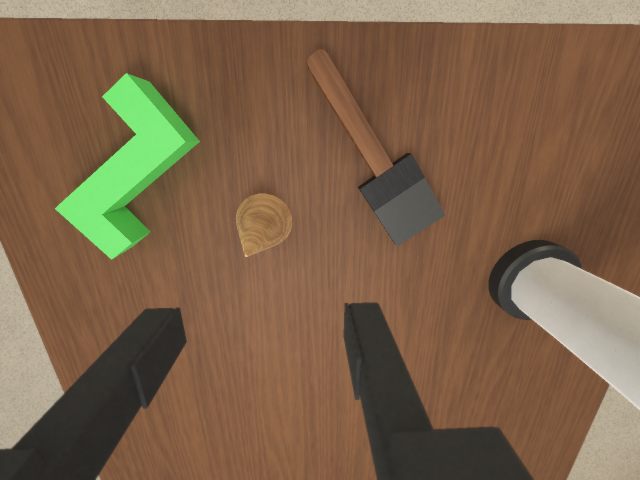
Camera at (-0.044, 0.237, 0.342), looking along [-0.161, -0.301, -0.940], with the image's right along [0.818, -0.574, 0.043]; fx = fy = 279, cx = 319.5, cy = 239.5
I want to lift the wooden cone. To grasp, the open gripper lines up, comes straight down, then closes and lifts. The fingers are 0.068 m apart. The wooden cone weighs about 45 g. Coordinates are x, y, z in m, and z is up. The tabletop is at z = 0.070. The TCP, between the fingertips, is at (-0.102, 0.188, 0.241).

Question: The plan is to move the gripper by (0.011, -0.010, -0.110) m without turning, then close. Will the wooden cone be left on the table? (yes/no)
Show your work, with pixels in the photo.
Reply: Open fingertips: (260, 240) and (344, 239)
Their height above the table: 0.061 m
Way in: a finger hits the wooden cone at (246, 254).
Answer: yes

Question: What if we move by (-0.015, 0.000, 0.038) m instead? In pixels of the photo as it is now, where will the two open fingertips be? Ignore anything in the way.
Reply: (95, 427) and (319, 418)

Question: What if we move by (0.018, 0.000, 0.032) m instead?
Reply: (183, 360) and (403, 352)

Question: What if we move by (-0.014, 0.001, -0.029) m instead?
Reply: (185, 303) and (314, 300)

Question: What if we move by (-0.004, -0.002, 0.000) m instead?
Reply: (179, 332) and (338, 327)

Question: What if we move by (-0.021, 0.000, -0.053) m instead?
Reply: (194, 288) and (305, 285)

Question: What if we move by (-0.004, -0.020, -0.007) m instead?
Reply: (213, 348) and (357, 343)

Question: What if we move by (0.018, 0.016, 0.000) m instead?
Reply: (187, 275) and (358, 271)

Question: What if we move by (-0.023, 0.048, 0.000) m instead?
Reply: (48, 270) and (227, 266)
